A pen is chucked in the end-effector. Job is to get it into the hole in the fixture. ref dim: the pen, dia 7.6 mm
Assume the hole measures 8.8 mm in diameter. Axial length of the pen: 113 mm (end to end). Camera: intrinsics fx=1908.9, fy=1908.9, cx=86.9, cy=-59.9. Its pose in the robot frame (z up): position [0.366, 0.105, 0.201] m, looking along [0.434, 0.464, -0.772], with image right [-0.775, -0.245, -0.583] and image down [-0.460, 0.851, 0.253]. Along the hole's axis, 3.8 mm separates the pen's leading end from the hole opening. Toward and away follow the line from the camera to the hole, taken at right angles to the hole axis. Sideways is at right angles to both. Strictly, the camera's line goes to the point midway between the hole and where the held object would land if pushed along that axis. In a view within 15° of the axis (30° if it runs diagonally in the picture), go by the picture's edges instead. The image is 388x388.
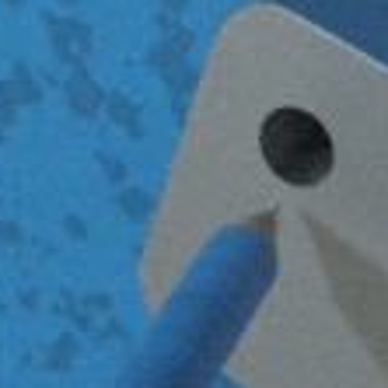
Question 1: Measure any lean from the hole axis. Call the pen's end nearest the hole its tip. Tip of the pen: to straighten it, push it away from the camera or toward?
Toward

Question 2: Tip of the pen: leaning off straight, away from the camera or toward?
Away

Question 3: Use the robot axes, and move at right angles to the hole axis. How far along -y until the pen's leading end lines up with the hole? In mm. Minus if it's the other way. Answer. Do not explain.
+4.9

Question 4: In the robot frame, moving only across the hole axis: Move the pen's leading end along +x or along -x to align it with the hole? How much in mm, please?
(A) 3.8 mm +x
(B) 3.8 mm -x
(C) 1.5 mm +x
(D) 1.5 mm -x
C

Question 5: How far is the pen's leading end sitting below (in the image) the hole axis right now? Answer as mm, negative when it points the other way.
+3.6

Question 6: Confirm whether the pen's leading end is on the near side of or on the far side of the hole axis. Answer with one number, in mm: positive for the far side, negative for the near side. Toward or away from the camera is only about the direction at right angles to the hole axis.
+3.5

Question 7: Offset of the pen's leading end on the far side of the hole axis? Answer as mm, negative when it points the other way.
+3.5

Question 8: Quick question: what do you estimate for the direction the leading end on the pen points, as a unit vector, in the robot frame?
[0.24, 0.06, -0.97]

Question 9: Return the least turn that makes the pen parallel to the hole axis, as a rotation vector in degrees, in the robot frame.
[-3, 14, 0]

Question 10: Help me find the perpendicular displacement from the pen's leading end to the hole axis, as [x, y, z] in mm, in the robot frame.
[1.5, -4.9, 0.0]

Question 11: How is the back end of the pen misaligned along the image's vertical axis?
Tilted down

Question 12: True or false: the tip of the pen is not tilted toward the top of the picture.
False

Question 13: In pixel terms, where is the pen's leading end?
(275, 205)

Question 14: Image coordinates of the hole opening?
(296, 147)

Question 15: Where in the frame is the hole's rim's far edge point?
(268, 166)

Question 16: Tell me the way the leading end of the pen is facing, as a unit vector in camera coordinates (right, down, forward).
[0.36, -0.31, 0.88]

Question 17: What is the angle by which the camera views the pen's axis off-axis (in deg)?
30.7°

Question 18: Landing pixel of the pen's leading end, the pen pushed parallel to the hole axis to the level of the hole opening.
(294, 192)
